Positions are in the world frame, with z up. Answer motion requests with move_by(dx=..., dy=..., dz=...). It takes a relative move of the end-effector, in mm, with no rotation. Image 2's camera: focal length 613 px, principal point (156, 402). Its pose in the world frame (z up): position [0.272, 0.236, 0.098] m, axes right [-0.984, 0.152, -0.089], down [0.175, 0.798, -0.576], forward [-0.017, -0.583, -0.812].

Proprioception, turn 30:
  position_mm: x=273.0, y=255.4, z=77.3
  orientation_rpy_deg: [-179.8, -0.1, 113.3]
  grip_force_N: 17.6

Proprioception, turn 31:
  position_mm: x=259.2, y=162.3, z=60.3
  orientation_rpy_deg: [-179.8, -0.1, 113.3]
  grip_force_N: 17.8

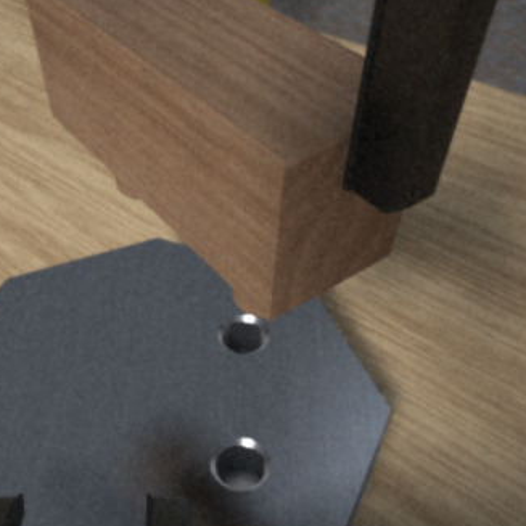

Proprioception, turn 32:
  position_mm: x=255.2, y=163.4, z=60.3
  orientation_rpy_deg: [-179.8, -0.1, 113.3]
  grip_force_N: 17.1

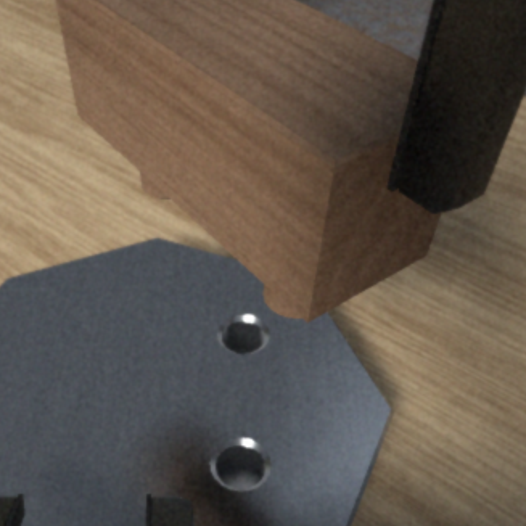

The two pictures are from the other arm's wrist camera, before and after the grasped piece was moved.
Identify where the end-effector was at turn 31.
x=259.2, y=162.3, z=60.3
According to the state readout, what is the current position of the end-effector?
x=255.2, y=163.4, z=60.3
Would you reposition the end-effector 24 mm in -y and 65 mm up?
move_by(dx=0.0, dy=-24.0, dz=65.0)
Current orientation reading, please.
[-179.8, -0.1, 113.3]
